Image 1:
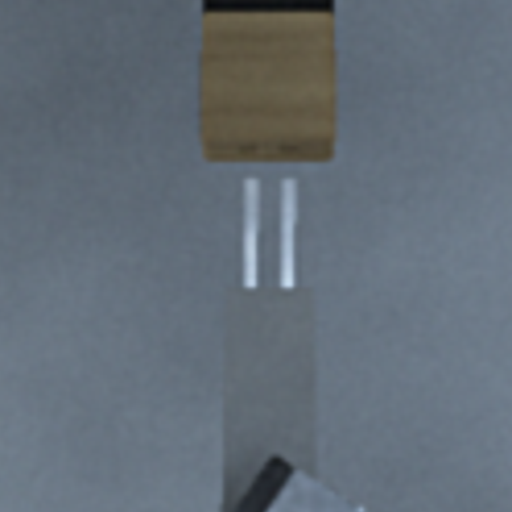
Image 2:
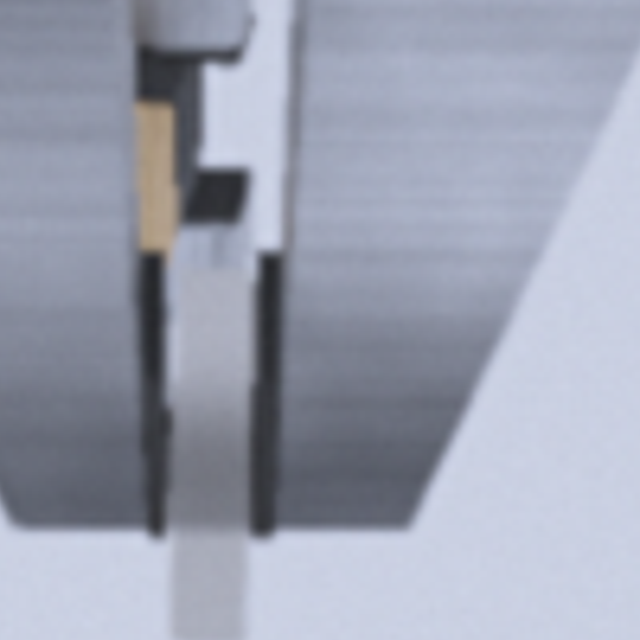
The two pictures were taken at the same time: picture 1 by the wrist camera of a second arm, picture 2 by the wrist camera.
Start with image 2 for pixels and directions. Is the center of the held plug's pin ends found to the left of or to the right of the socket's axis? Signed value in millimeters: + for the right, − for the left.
6.3
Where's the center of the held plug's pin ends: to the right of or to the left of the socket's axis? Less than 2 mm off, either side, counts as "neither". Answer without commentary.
Right
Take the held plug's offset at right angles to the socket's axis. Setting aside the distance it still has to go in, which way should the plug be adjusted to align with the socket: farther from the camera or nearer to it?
Farther
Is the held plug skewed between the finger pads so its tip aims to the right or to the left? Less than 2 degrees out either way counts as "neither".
neither
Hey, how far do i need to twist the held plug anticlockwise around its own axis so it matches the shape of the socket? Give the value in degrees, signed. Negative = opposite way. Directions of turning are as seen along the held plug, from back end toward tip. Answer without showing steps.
1
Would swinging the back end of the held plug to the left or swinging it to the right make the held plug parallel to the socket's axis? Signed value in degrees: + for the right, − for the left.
-6
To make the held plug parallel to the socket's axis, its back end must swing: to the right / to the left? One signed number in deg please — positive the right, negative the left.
-6
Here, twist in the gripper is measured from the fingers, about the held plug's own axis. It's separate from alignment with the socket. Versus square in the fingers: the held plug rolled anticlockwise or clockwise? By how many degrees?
1 degree clockwise
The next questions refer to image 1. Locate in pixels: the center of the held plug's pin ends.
[270, 180]
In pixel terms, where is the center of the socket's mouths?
[268, 151]
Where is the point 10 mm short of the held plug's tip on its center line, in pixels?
[269, 327]
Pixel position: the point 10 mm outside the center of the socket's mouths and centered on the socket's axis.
[268, 303]
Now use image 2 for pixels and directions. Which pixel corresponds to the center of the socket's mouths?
[94, 245]
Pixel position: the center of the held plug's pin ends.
[218, 251]
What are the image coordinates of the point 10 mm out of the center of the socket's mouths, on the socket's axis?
[64, 334]
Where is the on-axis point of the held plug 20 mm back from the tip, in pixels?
[211, 448]
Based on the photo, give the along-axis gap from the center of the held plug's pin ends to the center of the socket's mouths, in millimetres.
0.2
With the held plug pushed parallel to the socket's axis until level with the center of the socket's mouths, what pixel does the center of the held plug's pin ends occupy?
[218, 249]
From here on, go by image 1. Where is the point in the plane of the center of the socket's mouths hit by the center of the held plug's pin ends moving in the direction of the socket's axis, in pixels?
[270, 177]
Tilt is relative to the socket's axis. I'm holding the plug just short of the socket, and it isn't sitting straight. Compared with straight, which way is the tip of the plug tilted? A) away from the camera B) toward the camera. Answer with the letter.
B
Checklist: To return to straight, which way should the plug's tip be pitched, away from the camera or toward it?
The tip should be pitched 6° away from the camera.
